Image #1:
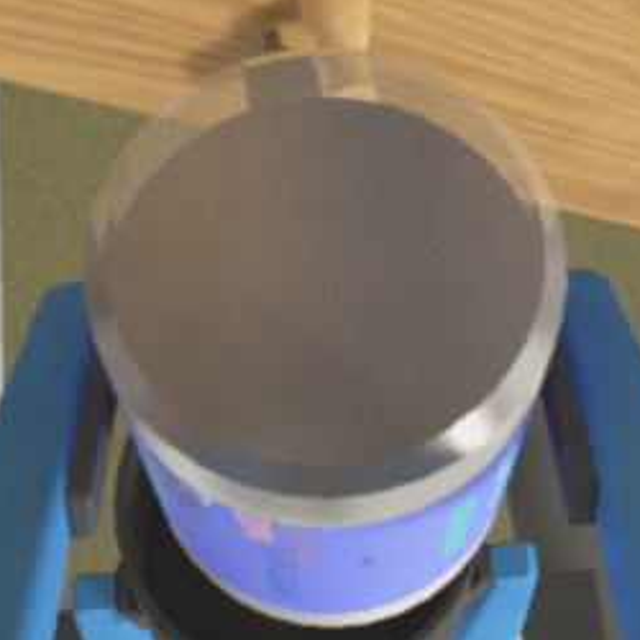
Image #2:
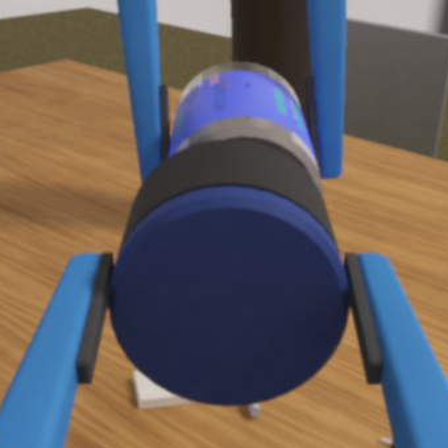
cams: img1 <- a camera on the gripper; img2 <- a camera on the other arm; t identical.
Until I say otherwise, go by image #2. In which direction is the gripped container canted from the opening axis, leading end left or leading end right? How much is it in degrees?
right, 1 degree
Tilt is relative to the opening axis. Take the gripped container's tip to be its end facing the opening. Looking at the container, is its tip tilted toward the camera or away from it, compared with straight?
away
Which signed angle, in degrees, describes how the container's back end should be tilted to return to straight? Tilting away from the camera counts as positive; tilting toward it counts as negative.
+3°
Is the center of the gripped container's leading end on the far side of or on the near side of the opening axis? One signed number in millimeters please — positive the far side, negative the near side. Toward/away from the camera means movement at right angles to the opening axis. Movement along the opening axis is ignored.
0.2
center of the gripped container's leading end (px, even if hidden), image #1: (329, 441)
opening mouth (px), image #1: (299, 490)
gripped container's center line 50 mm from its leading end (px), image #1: (324, 275)
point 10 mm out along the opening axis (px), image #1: (297, 463)
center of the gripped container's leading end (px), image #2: (243, 203)
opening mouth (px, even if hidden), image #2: (228, 232)
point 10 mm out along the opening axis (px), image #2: (228, 214)
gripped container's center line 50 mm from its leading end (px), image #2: (238, 128)
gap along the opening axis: 16.5 mm
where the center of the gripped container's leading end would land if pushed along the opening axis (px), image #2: (245, 233)
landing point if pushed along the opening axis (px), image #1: (329, 487)
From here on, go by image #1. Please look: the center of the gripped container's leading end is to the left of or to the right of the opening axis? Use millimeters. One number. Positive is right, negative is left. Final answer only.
3.9
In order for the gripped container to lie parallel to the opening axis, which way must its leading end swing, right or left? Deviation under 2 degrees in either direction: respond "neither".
neither
